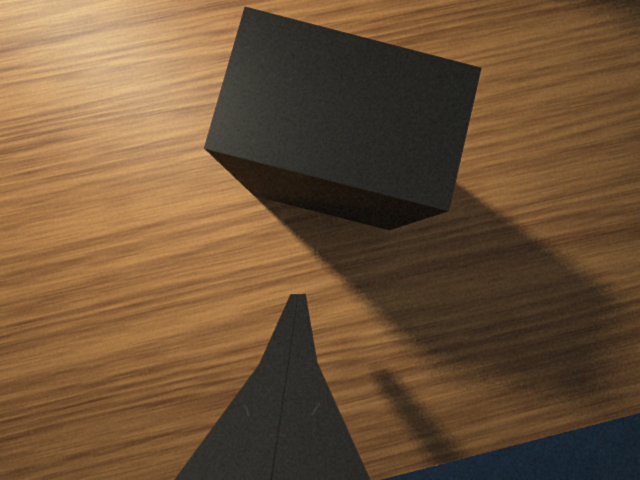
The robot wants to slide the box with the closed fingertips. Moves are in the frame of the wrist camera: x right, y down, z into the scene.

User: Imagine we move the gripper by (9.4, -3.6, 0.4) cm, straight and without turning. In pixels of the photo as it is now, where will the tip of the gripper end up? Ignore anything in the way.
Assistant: (458, 237)

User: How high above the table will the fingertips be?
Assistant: 4.0 cm

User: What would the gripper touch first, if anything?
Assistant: Nothing
